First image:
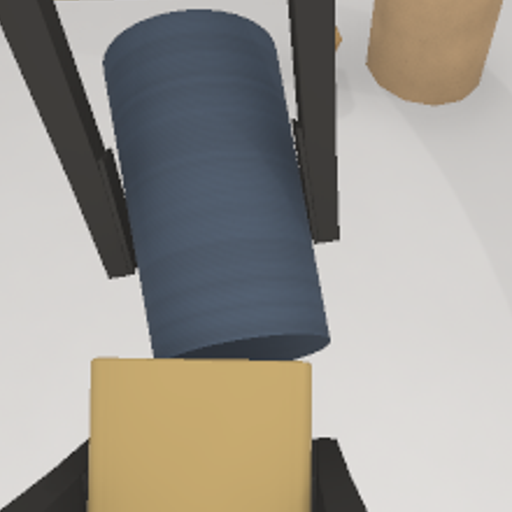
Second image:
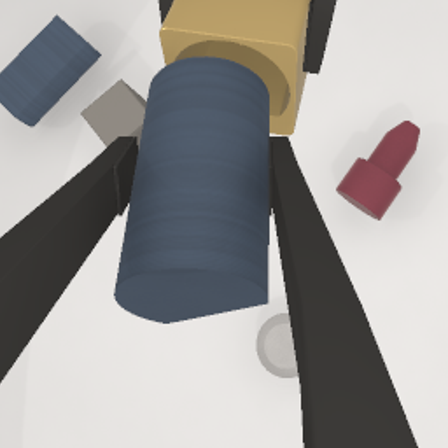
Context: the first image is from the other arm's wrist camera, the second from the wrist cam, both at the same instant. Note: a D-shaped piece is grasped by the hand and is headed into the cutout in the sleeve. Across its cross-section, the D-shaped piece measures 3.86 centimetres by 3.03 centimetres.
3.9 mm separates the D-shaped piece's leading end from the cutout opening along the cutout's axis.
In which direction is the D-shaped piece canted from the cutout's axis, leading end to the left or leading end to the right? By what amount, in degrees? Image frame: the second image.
left, 11.1°

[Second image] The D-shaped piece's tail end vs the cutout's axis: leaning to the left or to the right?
right
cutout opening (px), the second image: (230, 86)

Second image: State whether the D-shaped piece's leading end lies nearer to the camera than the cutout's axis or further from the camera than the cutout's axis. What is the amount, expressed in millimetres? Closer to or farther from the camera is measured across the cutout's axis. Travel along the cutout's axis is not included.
further, 4.8 mm

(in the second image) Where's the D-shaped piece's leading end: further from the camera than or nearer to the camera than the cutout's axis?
further
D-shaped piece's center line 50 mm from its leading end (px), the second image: (197, 239)

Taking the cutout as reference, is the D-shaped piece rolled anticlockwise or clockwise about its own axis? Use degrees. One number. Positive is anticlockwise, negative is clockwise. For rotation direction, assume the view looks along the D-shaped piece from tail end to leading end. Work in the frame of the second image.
27.0

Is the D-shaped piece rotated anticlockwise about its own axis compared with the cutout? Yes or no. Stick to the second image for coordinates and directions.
yes
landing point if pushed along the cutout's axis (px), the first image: (244, 374)
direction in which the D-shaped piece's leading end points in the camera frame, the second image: [-0.01, -0.81, 0.59]
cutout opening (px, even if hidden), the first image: (214, 372)
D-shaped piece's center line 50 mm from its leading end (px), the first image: (205, 138)
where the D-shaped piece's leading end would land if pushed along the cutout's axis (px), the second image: (212, 90)
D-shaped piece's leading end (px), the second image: (209, 99)

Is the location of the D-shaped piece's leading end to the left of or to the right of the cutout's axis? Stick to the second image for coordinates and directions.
left

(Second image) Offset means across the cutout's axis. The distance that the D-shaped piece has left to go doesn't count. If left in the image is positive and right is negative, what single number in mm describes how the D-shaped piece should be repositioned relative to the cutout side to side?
-5.0 mm
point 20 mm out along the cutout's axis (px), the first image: (215, 280)
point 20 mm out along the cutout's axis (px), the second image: (214, 134)
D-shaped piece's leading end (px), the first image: (244, 356)
